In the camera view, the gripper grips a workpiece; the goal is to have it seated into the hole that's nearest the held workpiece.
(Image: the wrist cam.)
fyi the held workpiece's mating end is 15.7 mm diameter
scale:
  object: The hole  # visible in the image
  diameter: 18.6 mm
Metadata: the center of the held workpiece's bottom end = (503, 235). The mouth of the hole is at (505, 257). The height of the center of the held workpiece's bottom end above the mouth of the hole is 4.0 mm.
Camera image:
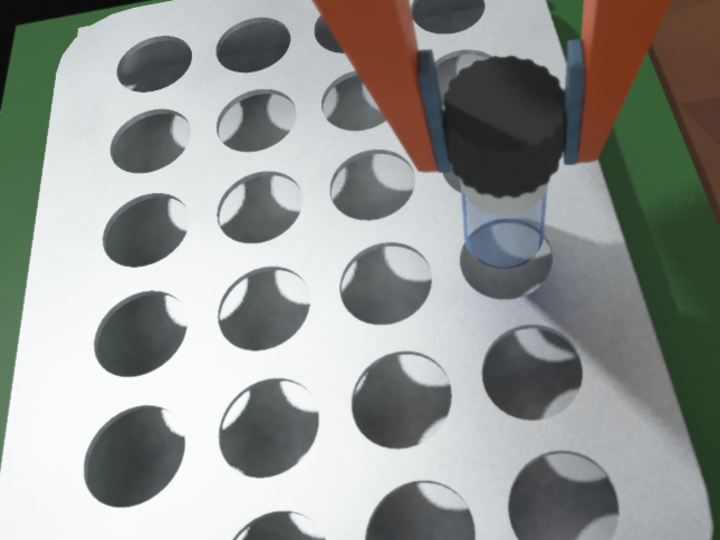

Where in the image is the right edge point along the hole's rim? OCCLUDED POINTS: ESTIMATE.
(552, 252)
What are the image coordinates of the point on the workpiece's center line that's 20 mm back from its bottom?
(504, 179)
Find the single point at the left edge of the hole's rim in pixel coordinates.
(459, 263)
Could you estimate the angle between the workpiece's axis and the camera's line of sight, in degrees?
30.3
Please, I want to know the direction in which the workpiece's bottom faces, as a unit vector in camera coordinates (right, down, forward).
[0.01, 0.57, 0.82]
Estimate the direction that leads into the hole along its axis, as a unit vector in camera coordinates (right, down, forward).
[0.08, 0.58, 0.81]
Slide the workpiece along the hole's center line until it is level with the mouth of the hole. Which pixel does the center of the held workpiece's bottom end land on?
(505, 246)
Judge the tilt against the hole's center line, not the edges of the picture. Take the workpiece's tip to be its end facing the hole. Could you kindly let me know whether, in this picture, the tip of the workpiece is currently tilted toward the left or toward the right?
The tip is tilted toward the left.
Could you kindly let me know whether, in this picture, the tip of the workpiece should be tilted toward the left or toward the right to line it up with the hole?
The tip should be tilted toward the right.
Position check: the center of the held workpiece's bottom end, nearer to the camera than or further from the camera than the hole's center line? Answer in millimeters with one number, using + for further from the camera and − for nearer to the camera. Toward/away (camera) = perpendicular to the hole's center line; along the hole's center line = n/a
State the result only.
+2.7
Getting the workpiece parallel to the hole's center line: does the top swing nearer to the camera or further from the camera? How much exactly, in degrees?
1.2° further
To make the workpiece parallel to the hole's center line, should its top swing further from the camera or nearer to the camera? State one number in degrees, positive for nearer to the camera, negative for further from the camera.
-1.2
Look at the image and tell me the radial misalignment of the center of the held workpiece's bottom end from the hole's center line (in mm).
2.7
